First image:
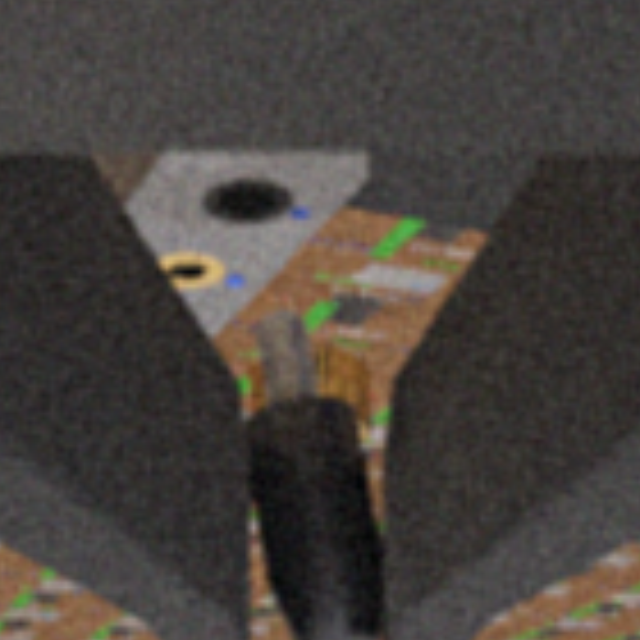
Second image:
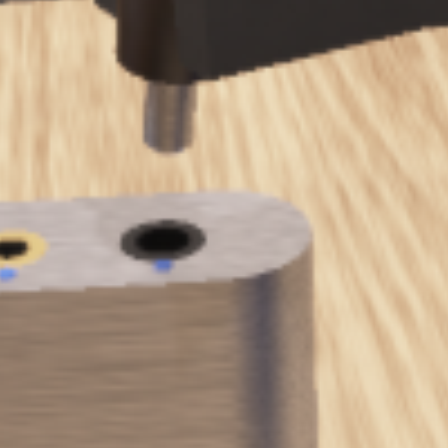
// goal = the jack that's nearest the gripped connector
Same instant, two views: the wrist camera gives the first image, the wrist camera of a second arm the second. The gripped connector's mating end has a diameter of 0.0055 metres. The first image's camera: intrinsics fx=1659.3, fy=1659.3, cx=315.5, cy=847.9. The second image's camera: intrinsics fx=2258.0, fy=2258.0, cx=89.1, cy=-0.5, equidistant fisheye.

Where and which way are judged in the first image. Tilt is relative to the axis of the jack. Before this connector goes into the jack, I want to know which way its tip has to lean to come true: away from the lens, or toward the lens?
Toward the lens
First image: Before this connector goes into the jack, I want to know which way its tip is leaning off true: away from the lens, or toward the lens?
Away from the lens
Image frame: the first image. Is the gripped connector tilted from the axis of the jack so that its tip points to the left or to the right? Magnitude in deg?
Left, 8°
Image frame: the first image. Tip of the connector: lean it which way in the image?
Right
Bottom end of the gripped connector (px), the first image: x=279, y=321
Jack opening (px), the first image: x=248, y=201
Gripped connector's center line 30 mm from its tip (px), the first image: x=331, y=600
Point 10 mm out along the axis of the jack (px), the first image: x=251, y=294
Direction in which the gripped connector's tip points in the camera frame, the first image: [-0.17, -0.97, 0.15]
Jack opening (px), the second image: x=162, y=240
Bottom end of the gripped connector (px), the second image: x=167, y=145
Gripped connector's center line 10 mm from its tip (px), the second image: x=172, y=63
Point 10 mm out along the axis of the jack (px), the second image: x=157, y=159
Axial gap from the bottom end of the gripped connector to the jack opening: 13 mm
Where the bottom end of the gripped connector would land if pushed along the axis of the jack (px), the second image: x=174, y=251
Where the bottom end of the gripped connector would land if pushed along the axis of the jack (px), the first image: x=275, y=200
